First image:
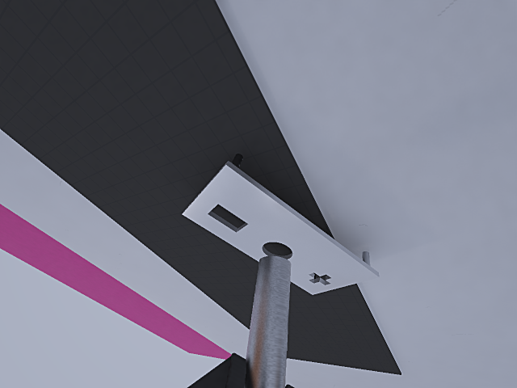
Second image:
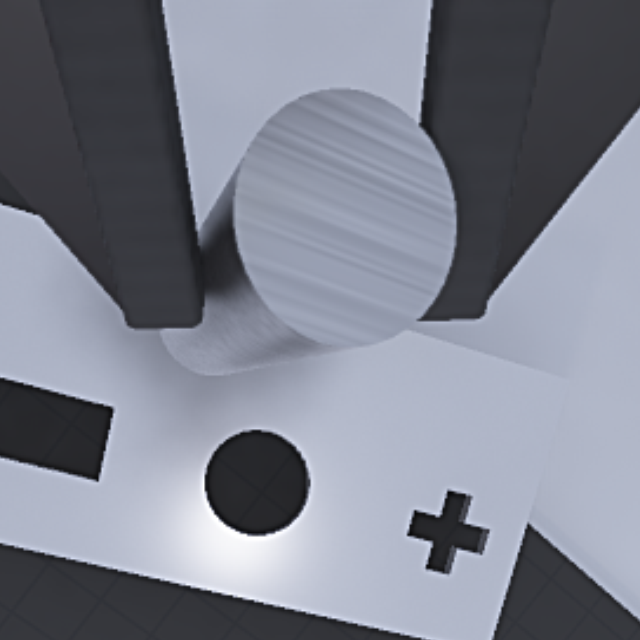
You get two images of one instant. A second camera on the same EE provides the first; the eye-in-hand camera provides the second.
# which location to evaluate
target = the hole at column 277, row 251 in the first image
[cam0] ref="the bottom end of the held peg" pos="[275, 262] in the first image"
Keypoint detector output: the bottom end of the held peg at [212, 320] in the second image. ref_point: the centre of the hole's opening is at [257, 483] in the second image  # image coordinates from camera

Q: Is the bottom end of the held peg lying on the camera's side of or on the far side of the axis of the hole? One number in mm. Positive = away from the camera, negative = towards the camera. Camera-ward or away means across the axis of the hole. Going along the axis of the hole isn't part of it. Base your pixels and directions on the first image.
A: -30

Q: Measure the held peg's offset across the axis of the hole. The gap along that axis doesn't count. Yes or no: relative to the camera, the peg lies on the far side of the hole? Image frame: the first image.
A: No

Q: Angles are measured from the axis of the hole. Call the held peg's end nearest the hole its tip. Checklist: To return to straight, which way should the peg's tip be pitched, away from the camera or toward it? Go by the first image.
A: The tip should be pitched 6° away from the camera.

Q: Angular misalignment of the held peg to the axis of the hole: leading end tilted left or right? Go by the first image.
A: Left

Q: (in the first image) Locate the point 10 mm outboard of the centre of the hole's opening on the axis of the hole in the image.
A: [274, 263]

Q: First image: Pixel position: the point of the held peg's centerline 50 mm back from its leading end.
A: [264, 372]

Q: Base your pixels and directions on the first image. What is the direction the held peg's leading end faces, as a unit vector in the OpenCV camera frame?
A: [0.12, -0.77, 0.62]

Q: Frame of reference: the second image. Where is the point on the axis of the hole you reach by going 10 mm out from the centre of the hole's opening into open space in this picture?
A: [261, 486]

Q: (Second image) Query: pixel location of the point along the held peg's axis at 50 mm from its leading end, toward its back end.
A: [289, 266]

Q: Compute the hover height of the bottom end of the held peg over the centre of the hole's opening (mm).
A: 27 mm

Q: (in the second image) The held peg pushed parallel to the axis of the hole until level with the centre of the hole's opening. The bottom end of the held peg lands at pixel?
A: [211, 343]

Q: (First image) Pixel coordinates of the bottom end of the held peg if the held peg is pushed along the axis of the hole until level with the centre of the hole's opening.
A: [283, 226]

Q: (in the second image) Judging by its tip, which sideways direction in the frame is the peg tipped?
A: Left

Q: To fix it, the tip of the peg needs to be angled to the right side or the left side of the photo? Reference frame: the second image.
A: It needs to be angled to the right side.

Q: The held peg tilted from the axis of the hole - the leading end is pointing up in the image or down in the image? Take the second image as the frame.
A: Up

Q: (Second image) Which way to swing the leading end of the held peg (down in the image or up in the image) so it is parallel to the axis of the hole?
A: Down
